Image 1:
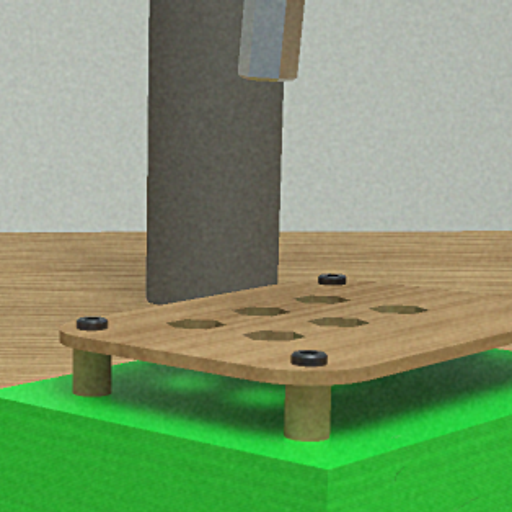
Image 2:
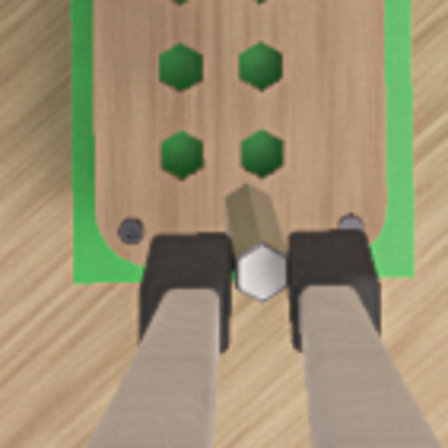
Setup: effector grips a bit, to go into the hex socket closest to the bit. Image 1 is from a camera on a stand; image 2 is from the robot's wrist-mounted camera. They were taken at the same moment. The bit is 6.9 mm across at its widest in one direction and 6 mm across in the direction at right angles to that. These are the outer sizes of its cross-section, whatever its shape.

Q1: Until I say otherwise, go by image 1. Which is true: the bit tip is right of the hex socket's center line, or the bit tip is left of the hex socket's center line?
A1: left
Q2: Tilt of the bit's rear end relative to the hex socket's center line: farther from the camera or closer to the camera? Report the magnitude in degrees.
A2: 3° closer
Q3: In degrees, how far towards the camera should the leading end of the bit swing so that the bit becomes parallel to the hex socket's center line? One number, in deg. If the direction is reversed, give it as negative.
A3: 3
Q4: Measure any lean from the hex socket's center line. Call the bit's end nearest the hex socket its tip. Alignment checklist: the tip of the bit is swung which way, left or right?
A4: left
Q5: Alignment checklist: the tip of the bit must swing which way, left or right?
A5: right
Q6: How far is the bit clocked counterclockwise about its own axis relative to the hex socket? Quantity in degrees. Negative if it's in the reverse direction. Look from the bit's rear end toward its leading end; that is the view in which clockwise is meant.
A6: 0
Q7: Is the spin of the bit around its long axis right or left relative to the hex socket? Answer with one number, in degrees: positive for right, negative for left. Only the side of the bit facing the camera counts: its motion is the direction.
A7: 0
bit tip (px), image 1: (266, 79)
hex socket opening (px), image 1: (273, 335)
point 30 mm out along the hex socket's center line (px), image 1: (280, 84)
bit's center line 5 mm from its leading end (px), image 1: (271, 35)
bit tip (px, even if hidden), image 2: (247, 208)
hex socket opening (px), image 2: (262, 154)
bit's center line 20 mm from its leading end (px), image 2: (256, 248)
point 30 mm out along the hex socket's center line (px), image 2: (256, 199)
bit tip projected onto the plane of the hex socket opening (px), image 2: (254, 161)
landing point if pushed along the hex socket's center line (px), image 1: (260, 335)
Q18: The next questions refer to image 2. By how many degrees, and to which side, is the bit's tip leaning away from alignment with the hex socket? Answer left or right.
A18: 5 degrees, left
